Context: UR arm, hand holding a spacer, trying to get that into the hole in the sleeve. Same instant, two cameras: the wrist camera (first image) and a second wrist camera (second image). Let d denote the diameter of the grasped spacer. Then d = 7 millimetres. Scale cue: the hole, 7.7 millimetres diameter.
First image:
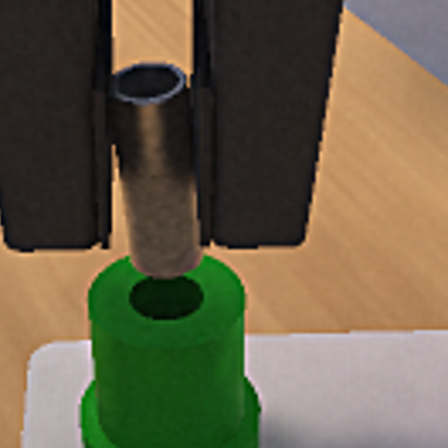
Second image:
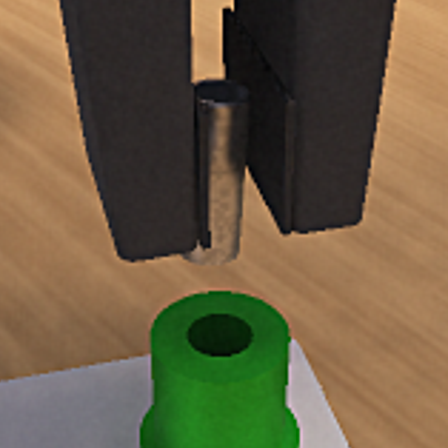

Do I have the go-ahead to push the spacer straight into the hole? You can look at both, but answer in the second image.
Not yet. Swing the spacer's rear end 3° to the left and 3° toward the viewer, pivoting on its tip. Move the spacer 1.4 mm to the right and 4.4 mm toward the viewer. Then push it straight in.
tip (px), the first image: [167, 254]
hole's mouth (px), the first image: [166, 296]
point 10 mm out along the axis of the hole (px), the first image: [163, 218]
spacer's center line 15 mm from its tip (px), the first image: [152, 124]
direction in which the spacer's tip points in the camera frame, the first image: [0.09, 0.68, 0.73]
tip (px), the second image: [208, 248]
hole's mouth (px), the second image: [220, 334]
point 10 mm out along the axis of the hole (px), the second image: [220, 265]
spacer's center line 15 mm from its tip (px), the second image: [215, 130]
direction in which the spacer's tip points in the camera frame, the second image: [-0.06, 0.77, 0.64]
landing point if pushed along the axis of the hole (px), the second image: [208, 310]
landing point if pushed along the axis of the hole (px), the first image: [169, 325]
